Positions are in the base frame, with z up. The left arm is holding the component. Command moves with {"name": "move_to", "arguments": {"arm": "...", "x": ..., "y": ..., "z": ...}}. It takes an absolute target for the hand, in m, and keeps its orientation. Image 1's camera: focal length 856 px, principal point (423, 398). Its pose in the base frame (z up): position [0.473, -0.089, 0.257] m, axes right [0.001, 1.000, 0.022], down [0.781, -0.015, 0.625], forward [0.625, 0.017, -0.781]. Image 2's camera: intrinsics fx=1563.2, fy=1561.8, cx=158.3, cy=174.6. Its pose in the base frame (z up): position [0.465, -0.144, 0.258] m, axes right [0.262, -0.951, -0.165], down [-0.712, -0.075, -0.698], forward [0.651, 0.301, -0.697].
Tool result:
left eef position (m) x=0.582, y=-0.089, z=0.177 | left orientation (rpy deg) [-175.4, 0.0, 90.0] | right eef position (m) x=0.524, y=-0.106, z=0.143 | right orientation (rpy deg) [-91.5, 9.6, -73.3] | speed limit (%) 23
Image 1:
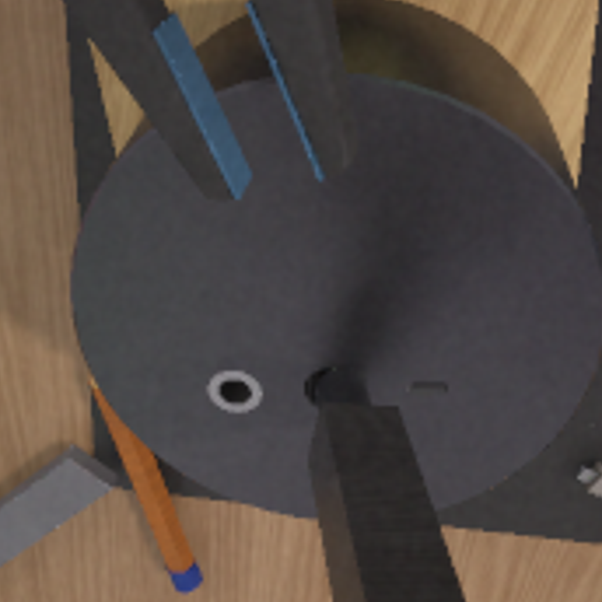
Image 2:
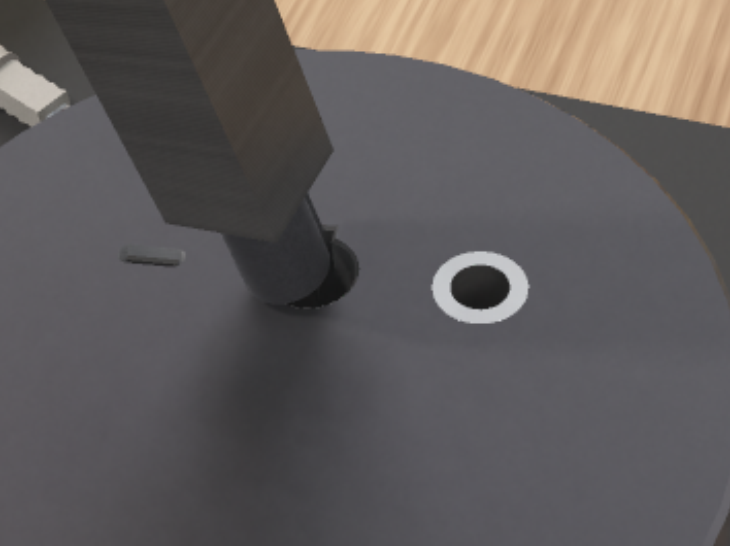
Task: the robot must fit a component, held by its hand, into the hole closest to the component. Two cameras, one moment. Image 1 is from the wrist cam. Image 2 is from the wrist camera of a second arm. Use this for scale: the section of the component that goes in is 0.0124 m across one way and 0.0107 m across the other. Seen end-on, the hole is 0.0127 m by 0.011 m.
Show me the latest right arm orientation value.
[-91.5, 9.6, -73.3]
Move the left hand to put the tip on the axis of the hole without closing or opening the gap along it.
{"name": "move_to", "arguments": {"arm": "left", "x": 0.584, "y": -0.091, "z": 0.177}}
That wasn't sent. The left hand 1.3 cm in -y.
{"name": "move_to", "arguments": {"arm": "left", "x": 0.582, "y": -0.102, "z": 0.177}}
